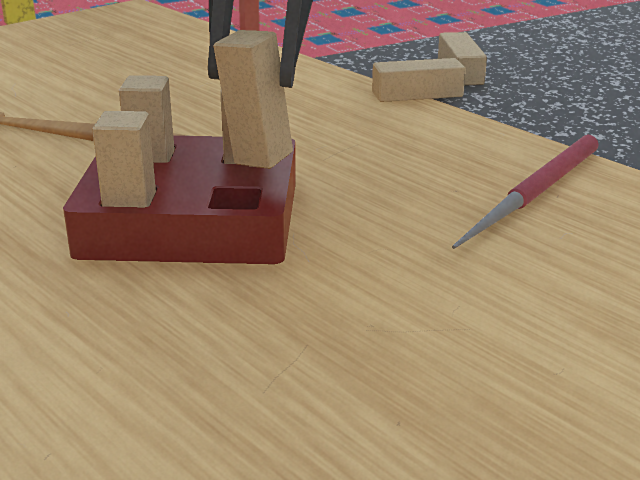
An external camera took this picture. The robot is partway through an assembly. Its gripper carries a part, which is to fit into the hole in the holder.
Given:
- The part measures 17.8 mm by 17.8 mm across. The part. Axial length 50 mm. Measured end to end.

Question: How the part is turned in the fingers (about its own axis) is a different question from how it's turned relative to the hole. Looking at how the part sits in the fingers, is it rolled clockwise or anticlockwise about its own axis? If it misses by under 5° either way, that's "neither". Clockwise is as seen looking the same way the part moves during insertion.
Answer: Clockwise
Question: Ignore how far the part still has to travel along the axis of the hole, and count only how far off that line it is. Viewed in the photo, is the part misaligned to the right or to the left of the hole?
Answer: Right
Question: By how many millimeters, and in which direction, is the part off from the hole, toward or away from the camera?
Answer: 12.6 mm away from the camera
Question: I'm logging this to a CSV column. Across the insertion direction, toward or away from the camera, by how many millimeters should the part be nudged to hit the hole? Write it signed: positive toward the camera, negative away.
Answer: 12.6
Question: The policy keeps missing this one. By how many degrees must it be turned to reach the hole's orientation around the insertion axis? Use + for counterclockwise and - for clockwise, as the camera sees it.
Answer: 28°
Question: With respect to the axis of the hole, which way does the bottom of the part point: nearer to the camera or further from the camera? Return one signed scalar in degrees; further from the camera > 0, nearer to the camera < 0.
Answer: -1
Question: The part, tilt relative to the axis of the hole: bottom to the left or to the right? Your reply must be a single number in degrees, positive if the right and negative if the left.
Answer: 7
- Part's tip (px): [264, 158]
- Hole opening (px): [235, 197]
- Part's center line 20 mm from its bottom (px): [256, 111]
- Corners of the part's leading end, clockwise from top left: [236, 164], [258, 148], [291, 152], [270, 169]
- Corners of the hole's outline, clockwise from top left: [214, 186], [261, 187], [256, 208], [207, 207]
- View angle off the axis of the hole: 64°
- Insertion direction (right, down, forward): [0.00, 0.87, 0.48]
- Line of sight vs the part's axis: 67°
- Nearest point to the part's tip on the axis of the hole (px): [233, 172]
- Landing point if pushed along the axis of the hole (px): [264, 182]
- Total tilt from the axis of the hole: 7°
